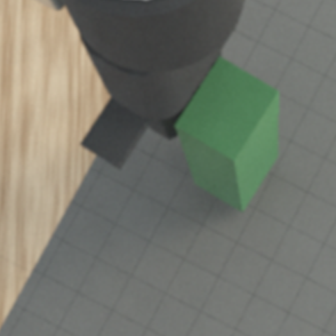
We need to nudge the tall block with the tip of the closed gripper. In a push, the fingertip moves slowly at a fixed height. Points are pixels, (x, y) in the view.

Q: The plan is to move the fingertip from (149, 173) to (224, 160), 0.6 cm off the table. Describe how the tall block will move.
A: It slides along with almost no turn.
